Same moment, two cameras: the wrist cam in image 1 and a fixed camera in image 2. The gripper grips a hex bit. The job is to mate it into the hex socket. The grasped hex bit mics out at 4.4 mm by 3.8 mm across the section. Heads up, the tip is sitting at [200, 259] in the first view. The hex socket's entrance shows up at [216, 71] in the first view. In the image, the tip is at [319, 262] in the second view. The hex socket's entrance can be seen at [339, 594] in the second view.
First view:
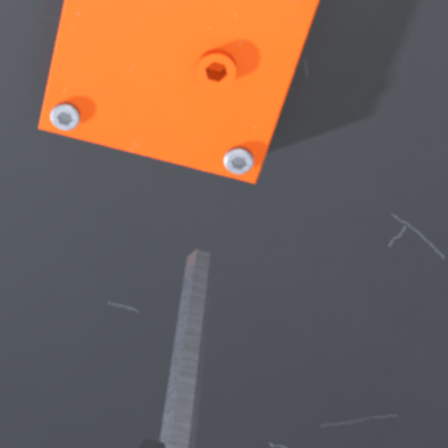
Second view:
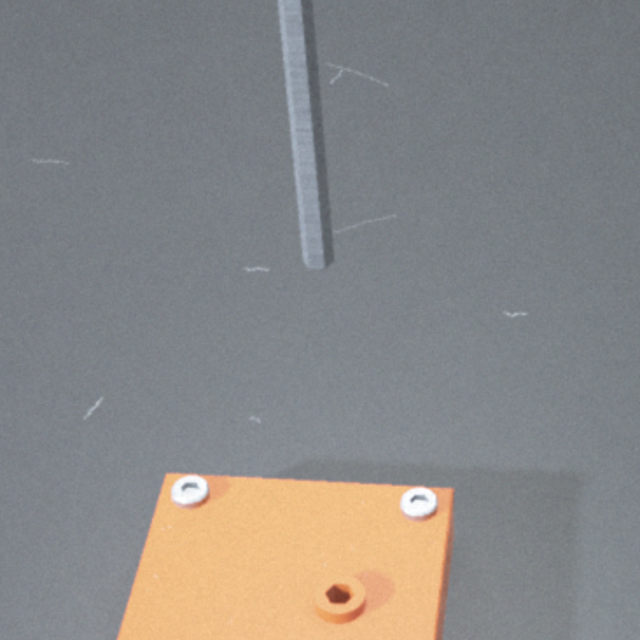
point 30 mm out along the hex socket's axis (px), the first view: [210, 140]
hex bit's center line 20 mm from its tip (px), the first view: [190, 338]
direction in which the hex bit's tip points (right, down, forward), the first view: [0.12, -0.50, 0.86]
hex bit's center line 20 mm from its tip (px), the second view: [307, 141]
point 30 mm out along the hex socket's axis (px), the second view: [331, 462]
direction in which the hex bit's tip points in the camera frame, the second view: [0.00, 0.79, 0.61]
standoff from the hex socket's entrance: 69 mm
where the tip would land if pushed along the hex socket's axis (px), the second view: [340, 594]
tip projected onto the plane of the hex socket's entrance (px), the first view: [216, 72]
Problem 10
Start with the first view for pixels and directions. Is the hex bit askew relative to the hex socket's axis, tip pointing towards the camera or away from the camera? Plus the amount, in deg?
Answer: 2 deg away
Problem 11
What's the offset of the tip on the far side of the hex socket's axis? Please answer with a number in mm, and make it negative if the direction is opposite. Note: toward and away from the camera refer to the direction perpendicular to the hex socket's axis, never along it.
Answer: 0
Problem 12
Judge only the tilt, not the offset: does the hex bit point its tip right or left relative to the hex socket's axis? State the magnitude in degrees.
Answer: 1 deg right
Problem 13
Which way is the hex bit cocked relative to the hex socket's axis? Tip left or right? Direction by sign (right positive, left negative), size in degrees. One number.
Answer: 1
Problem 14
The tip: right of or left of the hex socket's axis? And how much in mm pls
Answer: 0 mm
